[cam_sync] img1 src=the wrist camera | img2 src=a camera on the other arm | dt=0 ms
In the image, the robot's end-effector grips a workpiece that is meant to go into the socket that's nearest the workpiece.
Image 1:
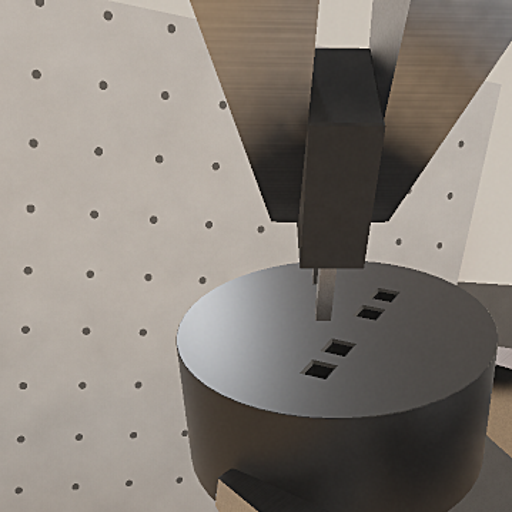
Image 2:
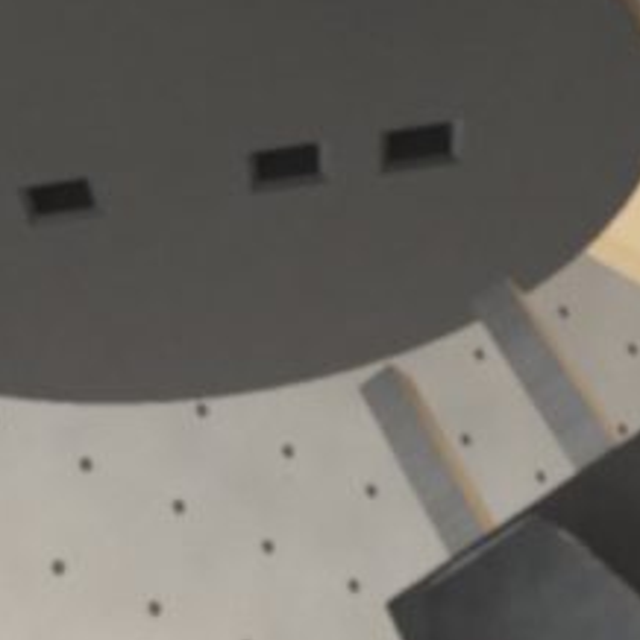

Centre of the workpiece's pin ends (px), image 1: [321, 297]
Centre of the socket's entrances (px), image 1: [328, 358]
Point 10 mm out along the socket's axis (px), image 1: [328, 306]
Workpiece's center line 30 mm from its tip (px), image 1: [336, 135]
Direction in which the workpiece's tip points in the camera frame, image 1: [-0.04, 0.61, 0.79]
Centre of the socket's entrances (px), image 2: [354, 157]
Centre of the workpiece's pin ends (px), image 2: [439, 340]
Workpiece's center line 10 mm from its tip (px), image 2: [520, 474]
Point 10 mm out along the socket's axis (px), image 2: [379, 300]
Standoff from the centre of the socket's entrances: 13 mm
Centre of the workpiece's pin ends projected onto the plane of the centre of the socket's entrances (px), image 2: [403, 149]
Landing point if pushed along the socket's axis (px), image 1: [321, 366]

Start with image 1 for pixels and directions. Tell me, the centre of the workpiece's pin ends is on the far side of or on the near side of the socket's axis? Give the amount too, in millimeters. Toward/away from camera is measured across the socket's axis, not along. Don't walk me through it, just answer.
Near side, 3 mm

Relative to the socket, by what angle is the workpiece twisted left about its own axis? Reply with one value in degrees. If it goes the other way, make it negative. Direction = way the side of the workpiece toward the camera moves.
-29

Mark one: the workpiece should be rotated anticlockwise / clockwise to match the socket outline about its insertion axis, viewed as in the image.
clockwise

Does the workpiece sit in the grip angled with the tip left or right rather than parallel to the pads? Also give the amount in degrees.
0°

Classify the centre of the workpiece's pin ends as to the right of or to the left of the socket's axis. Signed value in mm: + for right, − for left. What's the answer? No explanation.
-1

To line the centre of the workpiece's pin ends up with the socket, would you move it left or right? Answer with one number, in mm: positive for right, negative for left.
+1

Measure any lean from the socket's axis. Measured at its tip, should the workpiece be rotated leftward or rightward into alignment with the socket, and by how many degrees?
Rightward, 5°

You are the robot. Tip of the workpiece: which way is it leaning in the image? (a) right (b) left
b

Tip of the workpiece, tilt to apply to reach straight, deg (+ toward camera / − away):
19°
